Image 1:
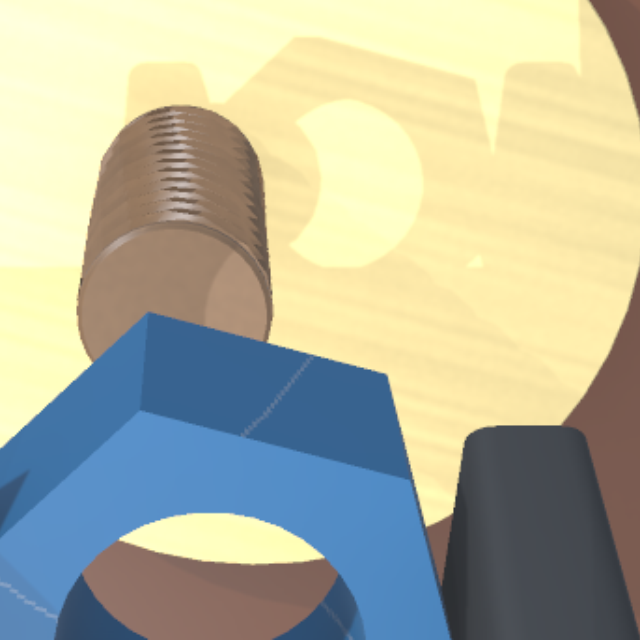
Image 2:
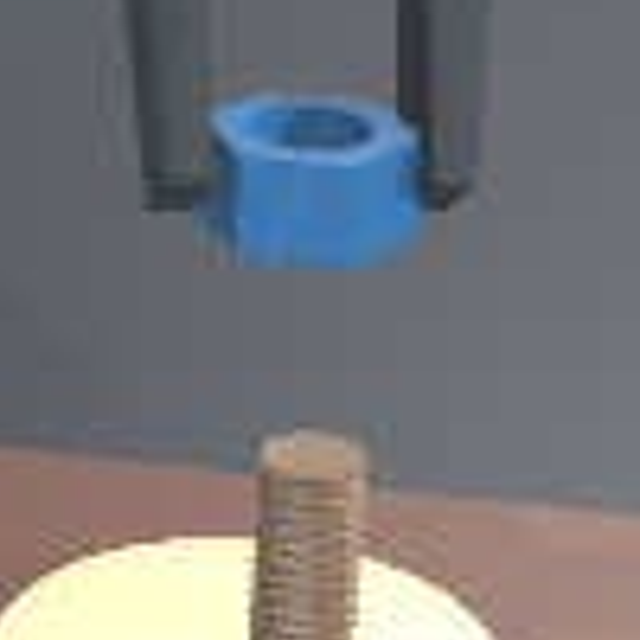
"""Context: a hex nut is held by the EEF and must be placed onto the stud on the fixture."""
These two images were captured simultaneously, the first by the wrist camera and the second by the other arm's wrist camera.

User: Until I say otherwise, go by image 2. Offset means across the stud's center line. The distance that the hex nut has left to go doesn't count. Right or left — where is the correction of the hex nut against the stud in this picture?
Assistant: Right
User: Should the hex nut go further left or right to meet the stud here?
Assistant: right
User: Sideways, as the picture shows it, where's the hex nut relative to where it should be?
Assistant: Too far left
